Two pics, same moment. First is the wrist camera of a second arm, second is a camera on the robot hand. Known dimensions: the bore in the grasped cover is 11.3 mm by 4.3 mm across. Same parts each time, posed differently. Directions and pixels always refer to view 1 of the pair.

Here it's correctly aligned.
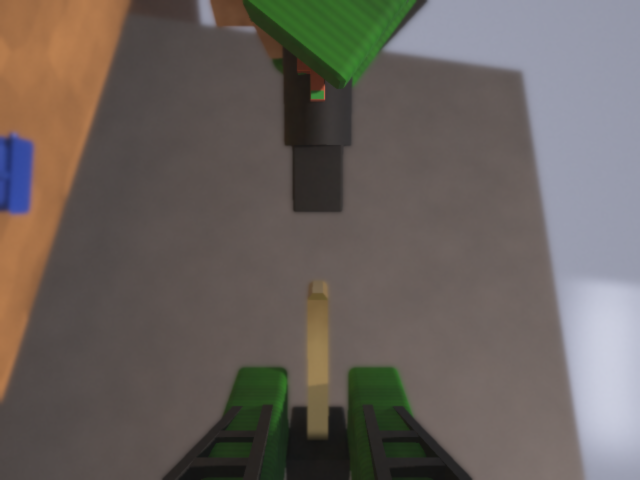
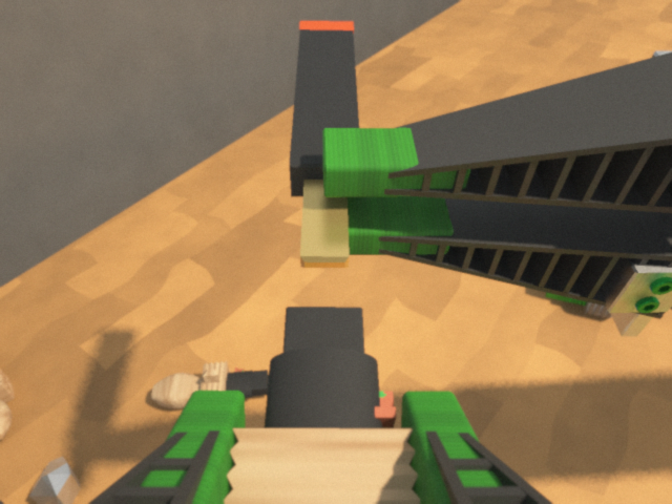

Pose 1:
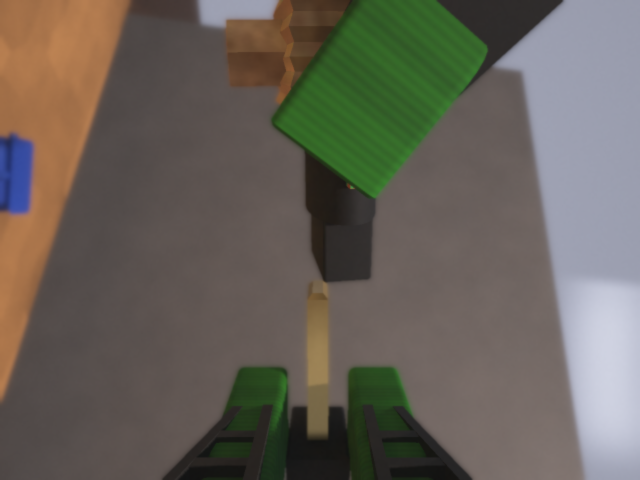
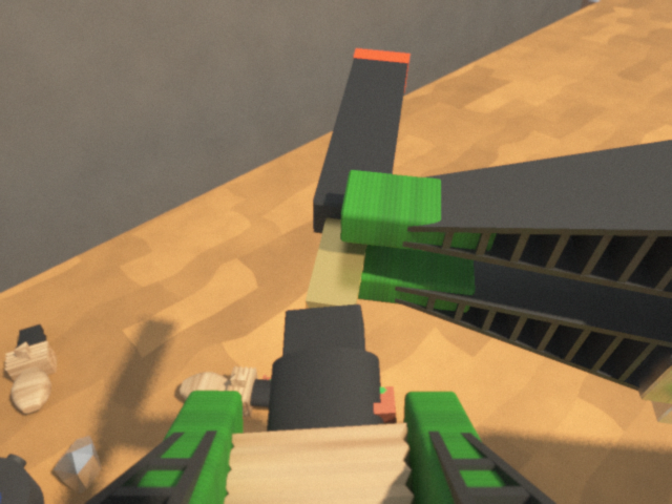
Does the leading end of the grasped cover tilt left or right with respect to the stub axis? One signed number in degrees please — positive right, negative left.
0
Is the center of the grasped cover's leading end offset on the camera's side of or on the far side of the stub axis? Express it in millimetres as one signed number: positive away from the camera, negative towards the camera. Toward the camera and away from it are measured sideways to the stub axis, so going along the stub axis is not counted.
0.2
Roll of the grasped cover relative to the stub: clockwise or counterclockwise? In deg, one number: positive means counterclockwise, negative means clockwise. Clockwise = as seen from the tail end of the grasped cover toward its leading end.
9
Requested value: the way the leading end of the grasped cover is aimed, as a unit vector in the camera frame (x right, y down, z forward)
[0.01, 0.94, 0.35]

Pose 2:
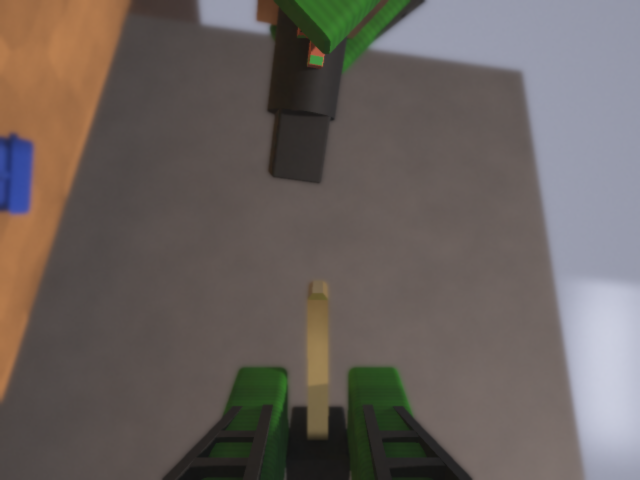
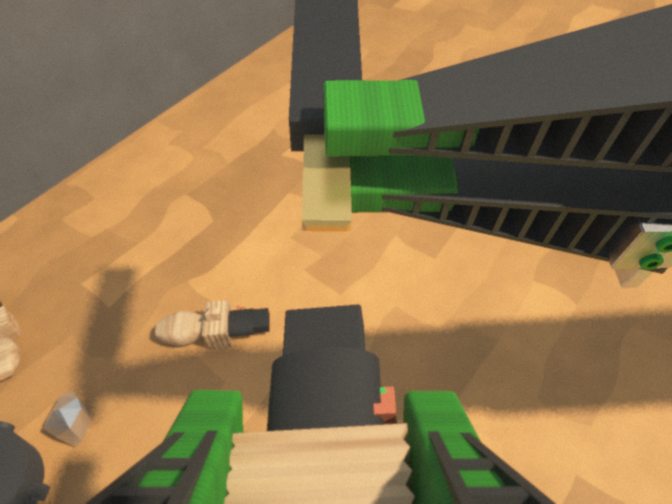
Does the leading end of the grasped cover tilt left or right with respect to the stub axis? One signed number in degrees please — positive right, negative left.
-8
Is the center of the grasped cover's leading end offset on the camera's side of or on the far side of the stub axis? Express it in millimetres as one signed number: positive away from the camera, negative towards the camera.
0.3
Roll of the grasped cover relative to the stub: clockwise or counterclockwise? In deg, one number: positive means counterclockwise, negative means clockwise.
8
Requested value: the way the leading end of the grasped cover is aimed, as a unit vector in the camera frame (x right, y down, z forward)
[-0.14, 0.97, 0.18]

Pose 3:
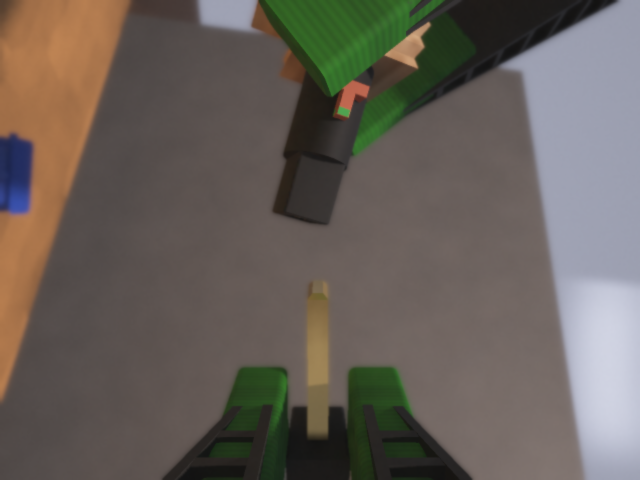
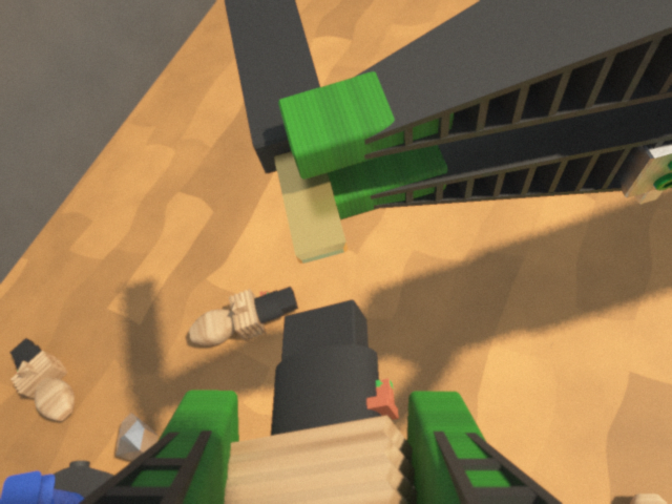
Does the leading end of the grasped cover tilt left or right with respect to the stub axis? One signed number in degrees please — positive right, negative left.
-16
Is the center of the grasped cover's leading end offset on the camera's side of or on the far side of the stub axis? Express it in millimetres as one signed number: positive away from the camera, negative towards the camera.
2.7
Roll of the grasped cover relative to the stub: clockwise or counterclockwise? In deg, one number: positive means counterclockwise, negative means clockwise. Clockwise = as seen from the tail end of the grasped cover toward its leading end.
12
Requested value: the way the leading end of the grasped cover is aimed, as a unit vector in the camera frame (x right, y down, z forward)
[-0.27, 0.96, 0.01]

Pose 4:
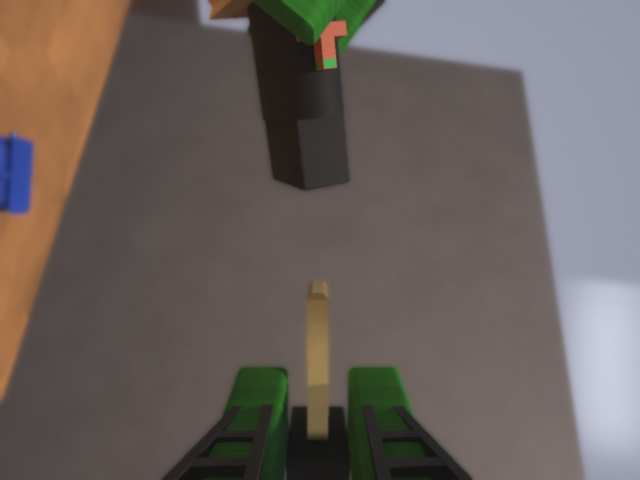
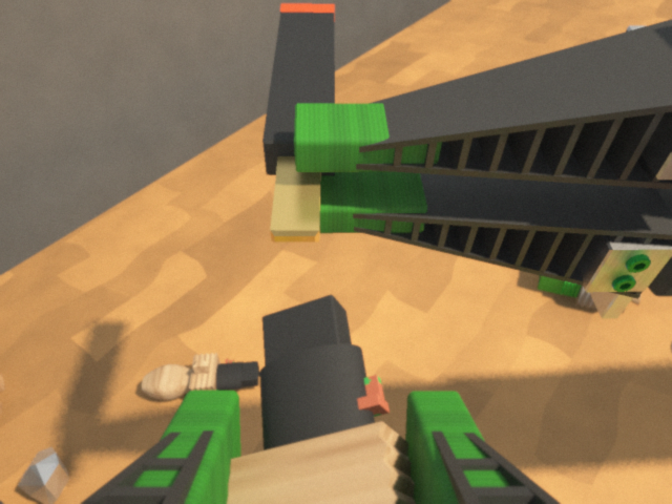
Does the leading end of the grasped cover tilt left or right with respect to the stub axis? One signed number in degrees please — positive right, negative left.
6
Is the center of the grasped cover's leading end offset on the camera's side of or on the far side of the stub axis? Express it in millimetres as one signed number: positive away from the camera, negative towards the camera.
-2.6
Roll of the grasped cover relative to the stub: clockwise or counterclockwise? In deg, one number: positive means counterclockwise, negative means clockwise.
23
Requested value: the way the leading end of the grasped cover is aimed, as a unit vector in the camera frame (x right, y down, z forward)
[0.11, 0.94, 0.31]

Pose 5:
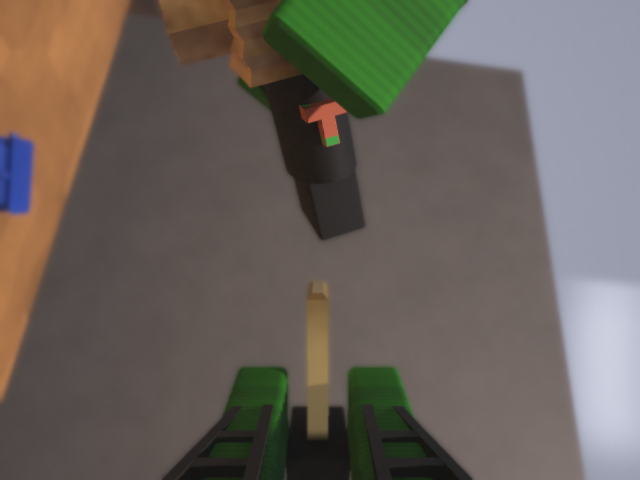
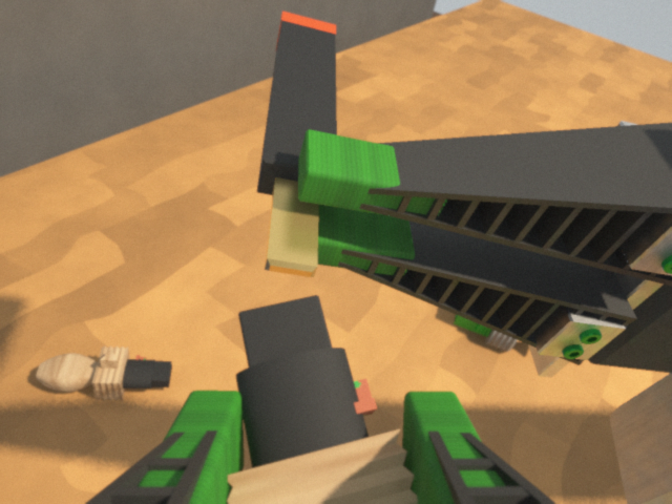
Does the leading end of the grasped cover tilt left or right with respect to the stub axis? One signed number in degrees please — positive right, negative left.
12
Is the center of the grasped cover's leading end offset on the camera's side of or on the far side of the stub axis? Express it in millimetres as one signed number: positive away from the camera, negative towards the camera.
2.0
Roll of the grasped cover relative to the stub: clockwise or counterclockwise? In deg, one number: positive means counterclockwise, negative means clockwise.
13
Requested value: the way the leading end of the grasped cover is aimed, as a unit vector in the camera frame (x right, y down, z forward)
[0.20, 0.86, 0.48]
